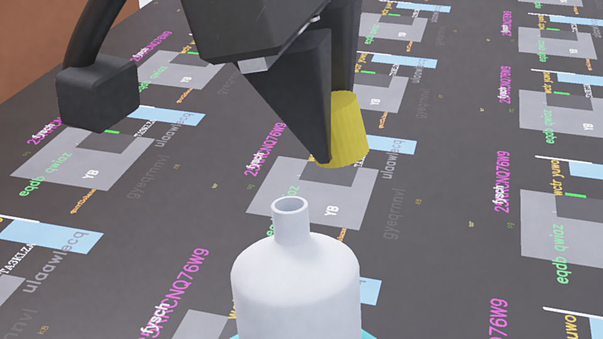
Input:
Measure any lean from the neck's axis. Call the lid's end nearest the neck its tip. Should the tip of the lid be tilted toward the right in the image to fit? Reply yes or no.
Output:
no

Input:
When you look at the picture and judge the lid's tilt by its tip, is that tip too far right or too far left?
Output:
The tip is too far right.

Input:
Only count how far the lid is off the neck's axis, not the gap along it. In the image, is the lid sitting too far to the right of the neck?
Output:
Yes

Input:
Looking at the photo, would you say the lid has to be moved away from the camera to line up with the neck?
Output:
Yes

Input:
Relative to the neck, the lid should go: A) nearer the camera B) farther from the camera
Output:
B

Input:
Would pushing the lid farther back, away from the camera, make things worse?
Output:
No
